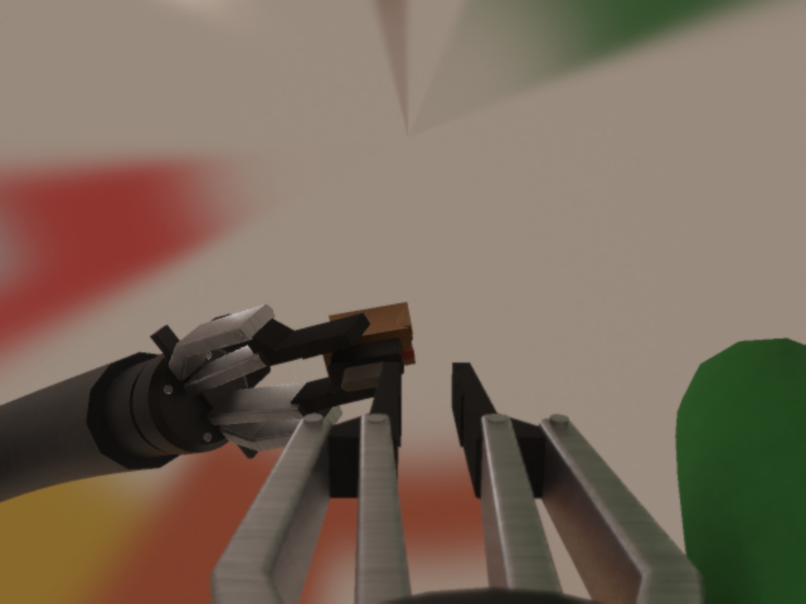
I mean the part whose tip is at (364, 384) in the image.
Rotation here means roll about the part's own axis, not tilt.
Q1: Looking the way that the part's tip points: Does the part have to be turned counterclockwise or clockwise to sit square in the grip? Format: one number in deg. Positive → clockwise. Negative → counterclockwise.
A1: +19
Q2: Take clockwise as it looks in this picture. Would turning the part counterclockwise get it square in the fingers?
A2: Yes
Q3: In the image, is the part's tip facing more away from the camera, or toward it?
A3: Toward
